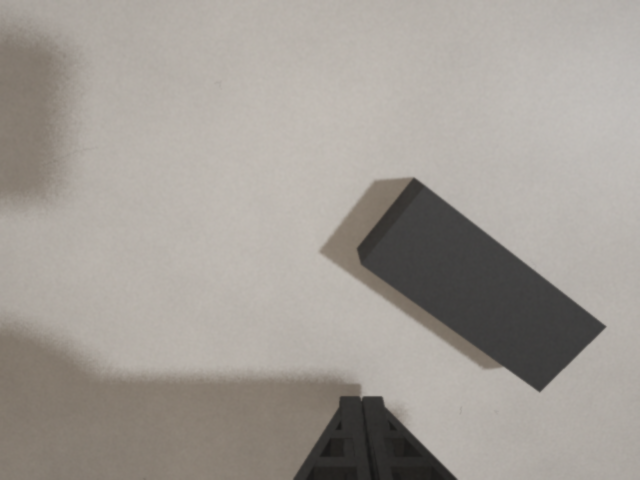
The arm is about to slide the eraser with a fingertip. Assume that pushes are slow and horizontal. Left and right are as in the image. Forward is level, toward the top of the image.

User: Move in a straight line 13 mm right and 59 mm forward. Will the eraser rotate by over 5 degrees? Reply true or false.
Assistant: true
